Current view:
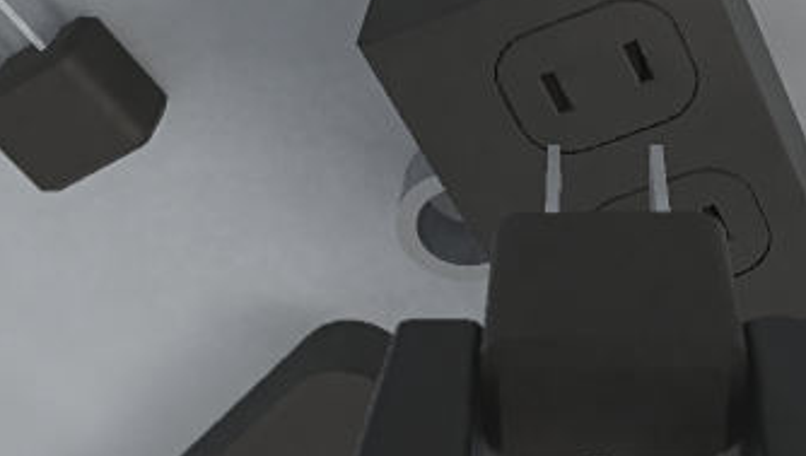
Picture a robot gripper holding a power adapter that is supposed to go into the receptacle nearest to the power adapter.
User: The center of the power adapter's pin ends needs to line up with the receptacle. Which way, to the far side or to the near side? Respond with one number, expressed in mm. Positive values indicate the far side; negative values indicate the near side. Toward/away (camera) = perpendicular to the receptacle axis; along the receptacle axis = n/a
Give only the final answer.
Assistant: 0

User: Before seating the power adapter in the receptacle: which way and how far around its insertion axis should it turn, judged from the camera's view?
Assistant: counterclockwise 24°

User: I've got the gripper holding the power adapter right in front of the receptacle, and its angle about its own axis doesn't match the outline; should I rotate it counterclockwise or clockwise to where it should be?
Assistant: Rotate it 24° counterclockwise.
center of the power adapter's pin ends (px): (604, 164)
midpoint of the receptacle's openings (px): (596, 78)
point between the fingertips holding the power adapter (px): (611, 374)
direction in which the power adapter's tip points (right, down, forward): [-0.01, -0.45, 0.89]
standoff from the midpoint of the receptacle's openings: 21 mm
